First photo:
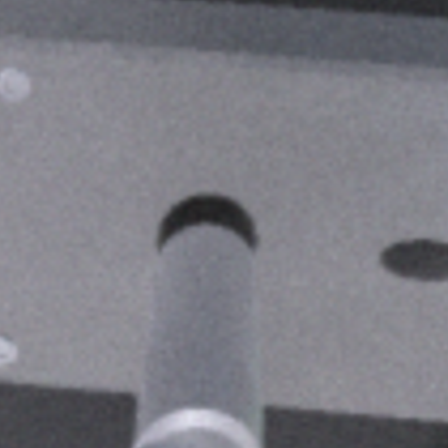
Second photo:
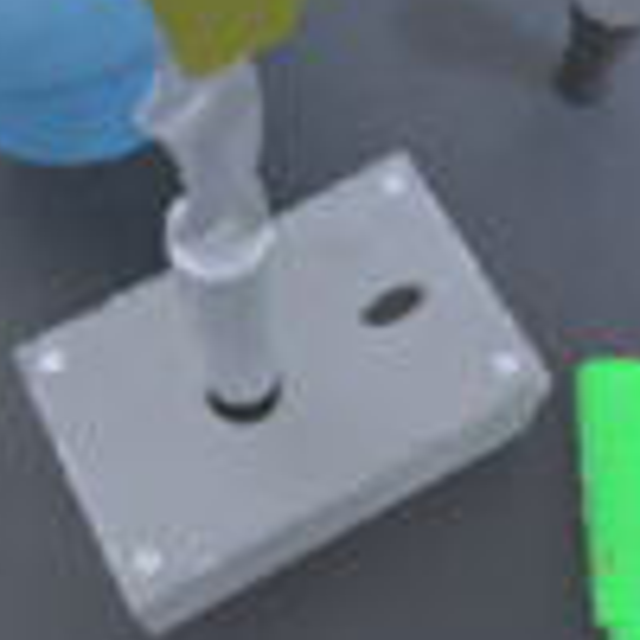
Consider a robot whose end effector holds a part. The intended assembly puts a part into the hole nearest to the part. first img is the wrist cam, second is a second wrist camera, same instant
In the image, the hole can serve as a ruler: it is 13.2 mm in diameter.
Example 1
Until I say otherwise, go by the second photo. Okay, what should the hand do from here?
It's lined up and straight, so slide it straight in.
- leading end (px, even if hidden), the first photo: [205, 270]
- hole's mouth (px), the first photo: [206, 242]
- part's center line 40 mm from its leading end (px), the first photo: [200, 395]
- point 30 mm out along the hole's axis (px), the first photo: [203, 323]
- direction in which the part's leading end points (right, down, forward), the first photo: [0.11, -0.47, 0.88]
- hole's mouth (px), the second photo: [243, 385]
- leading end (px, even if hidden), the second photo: [240, 366]
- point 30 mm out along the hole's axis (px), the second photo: [234, 329]
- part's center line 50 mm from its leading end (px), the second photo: [222, 254]
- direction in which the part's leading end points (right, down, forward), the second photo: [0.07, 0.46, 0.88]
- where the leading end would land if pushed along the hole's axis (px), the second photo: [243, 385]
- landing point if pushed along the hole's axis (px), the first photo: [206, 242]
